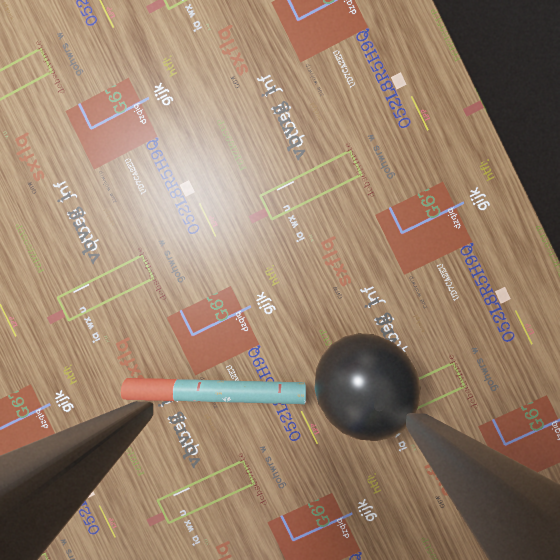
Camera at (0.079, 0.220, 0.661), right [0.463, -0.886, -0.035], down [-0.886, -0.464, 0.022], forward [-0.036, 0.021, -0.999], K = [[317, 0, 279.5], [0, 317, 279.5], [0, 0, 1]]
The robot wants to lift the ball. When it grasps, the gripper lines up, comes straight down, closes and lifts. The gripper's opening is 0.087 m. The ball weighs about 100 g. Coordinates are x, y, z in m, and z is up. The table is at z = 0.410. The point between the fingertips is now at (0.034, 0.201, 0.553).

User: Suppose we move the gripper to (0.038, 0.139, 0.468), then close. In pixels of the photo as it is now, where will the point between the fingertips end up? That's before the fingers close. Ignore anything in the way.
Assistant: (377, 394)

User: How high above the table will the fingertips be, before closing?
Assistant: 0.058 m

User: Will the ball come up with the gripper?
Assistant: No

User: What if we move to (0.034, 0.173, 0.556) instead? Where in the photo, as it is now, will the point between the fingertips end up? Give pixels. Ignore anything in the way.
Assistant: (354, 460)

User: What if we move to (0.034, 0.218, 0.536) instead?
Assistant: (244, 376)

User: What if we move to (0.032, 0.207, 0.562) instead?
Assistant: (259, 425)

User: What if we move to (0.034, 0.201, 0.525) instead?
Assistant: (280, 386)
